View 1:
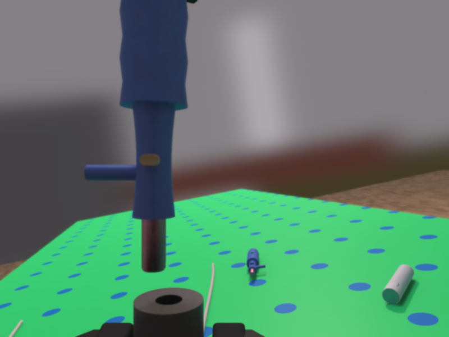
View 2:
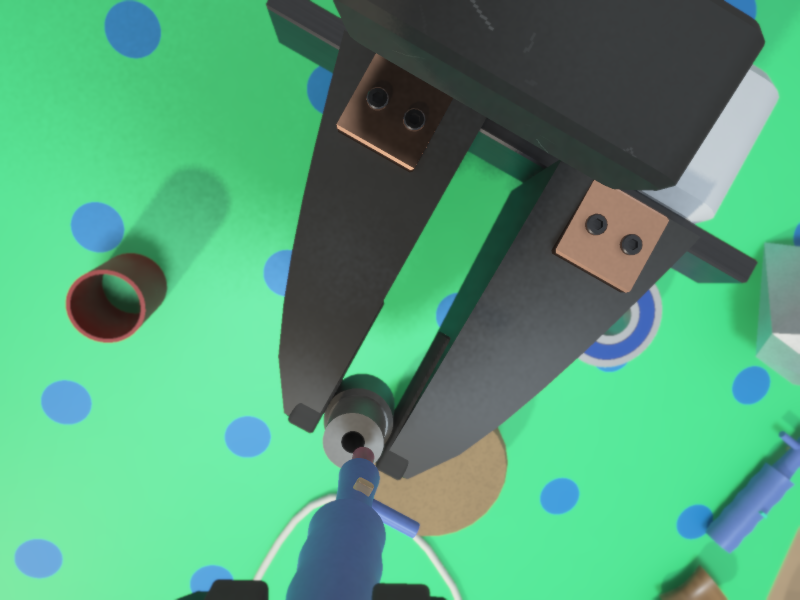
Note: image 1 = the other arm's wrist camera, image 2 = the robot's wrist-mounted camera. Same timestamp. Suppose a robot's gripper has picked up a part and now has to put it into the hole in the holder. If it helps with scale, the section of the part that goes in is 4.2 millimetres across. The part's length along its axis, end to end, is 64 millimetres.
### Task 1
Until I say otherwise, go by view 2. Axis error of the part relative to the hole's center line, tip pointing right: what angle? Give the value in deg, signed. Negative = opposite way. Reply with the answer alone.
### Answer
0

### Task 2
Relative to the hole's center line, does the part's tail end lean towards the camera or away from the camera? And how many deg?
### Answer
0°
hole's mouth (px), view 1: [168, 299]
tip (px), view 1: [153, 269]
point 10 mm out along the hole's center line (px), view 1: [168, 243]
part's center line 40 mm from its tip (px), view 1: [154, 40]
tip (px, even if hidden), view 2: [363, 456]
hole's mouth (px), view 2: [353, 442]
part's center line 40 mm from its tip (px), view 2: [336, 581]
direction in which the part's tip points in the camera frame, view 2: [0.03, -0.17, 0.99]
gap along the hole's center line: 6 mm
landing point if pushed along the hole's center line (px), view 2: [366, 444]
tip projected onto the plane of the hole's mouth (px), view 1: [153, 301]
